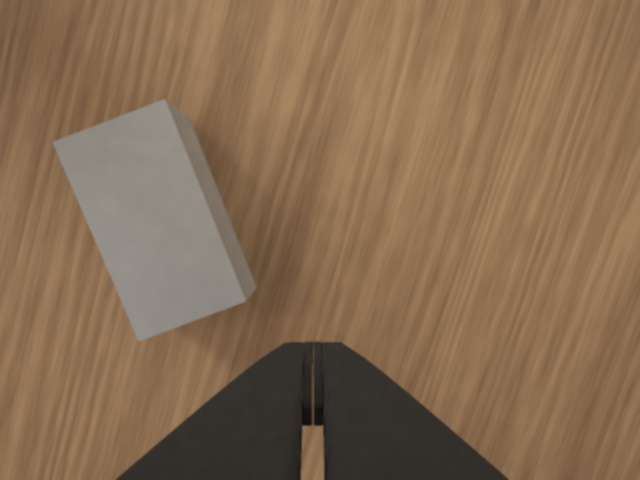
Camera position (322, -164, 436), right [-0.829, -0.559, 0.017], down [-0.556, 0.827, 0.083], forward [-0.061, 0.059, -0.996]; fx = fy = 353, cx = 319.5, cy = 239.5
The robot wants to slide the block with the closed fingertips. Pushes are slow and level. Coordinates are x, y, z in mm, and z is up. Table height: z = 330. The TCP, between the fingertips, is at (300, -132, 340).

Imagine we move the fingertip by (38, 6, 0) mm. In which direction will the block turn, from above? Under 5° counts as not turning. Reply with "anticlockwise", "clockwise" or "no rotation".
clockwise

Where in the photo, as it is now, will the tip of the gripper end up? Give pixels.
(183, 293)

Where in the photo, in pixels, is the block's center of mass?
(165, 222)
